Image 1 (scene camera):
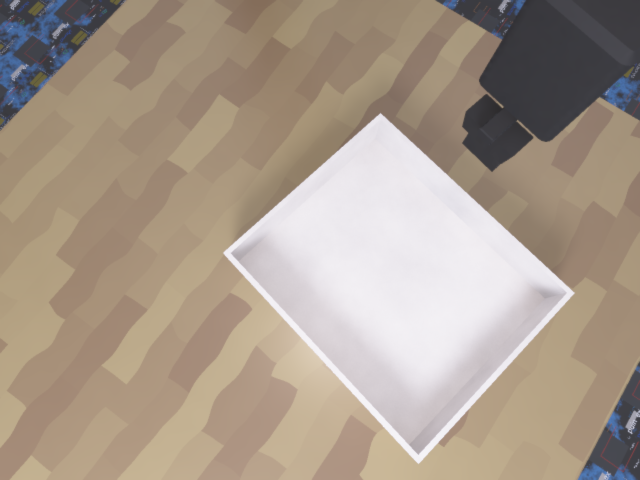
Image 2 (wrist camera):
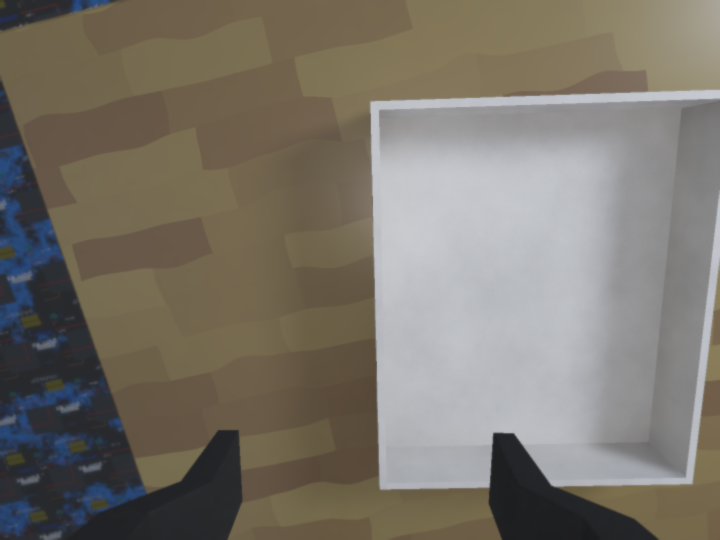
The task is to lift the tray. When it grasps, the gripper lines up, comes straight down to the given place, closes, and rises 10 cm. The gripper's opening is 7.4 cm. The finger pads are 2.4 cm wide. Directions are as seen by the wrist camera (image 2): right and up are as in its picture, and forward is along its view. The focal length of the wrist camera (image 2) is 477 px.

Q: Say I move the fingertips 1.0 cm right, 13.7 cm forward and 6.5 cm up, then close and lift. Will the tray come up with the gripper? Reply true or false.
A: true
